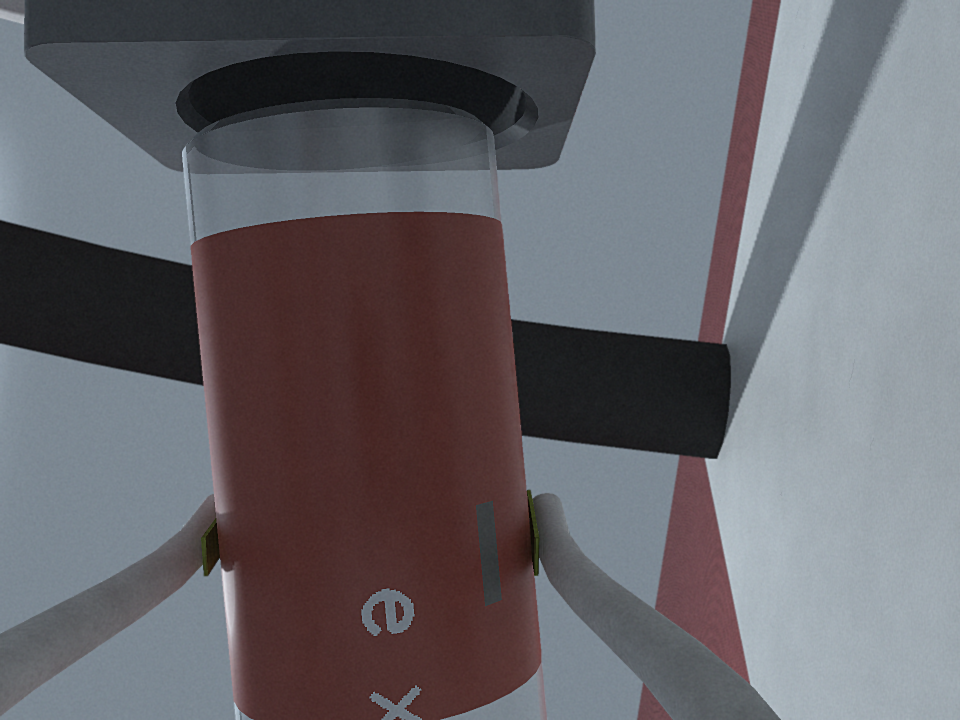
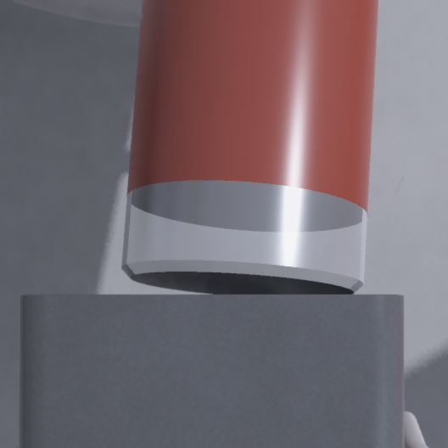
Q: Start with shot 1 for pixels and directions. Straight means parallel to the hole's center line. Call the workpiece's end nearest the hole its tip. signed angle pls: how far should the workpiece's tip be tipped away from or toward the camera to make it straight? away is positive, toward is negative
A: +3°
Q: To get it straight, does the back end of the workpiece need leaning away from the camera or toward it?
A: Toward the camera
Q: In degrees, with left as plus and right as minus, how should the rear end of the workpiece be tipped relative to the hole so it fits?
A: +5°
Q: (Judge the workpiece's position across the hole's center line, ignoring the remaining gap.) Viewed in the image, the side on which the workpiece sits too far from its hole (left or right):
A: Left
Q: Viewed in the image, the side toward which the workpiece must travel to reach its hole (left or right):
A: Right
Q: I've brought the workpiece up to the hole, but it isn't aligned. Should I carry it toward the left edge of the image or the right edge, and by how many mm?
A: The right edge, 3.7 mm
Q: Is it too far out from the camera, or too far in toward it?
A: Too far out from the camera, 3.1 mm.
